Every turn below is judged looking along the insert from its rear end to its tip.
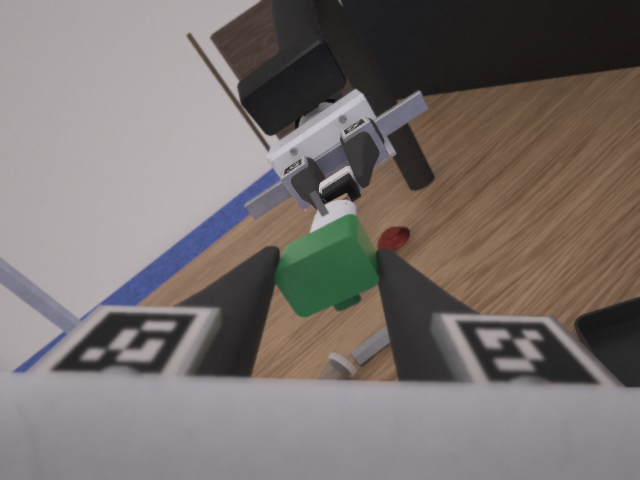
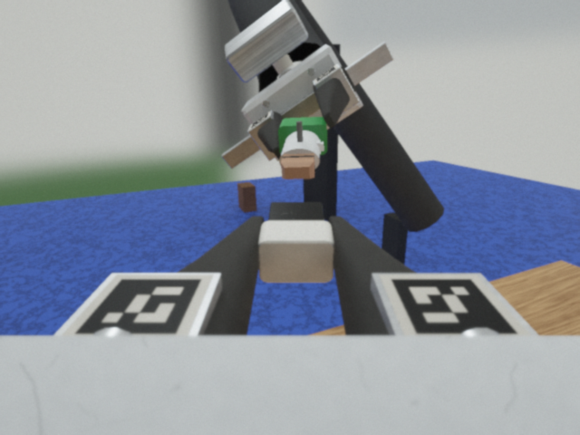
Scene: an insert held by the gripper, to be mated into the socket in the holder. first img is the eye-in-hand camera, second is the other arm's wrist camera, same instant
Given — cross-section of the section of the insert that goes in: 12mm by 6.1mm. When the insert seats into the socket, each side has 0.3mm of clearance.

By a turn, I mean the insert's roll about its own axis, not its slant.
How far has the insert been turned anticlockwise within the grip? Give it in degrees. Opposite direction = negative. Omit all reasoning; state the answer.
+30.7

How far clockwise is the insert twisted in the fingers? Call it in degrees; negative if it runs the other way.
-30.7
